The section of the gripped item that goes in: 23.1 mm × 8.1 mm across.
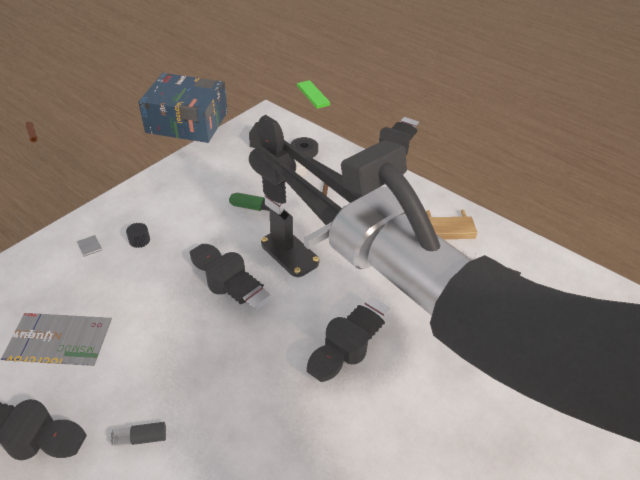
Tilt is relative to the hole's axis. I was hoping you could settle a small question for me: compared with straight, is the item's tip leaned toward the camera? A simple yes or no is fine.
Yes

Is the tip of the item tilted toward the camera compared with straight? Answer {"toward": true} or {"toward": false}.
{"toward": true}

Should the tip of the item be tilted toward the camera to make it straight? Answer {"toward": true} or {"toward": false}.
{"toward": false}

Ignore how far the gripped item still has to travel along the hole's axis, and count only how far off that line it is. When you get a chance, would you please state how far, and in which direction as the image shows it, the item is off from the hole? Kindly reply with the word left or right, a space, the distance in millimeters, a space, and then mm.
left 5.7 mm

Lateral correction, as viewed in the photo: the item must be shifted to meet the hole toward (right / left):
Right

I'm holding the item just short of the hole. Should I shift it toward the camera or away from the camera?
I should shift it away from the camera.
